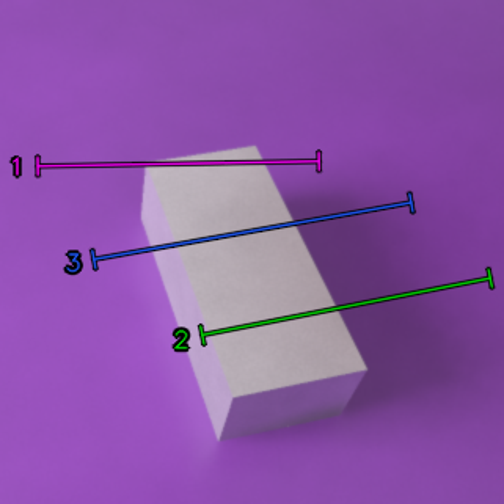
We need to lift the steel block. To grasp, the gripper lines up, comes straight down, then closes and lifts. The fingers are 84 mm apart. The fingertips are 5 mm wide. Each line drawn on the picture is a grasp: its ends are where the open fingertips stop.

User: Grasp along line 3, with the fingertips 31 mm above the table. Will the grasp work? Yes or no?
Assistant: No
